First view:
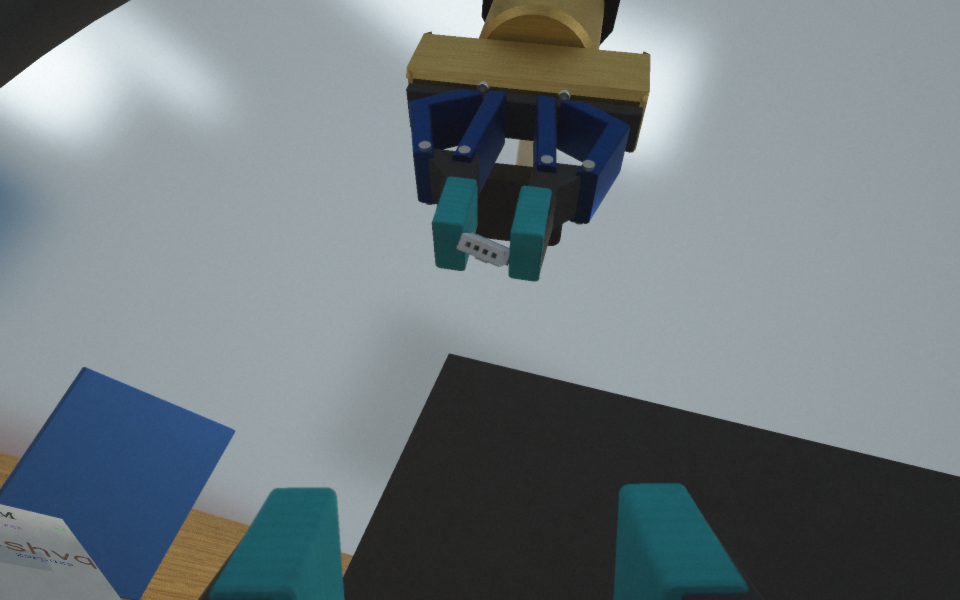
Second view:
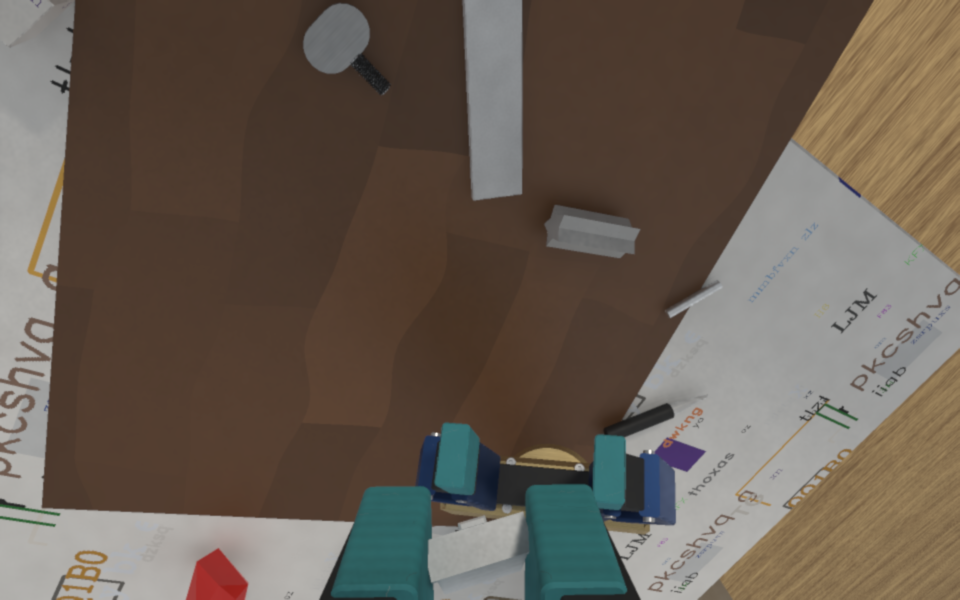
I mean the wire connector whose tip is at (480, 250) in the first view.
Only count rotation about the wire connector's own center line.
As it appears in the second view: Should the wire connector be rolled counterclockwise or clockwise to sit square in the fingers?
clockwise
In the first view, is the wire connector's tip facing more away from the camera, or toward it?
toward
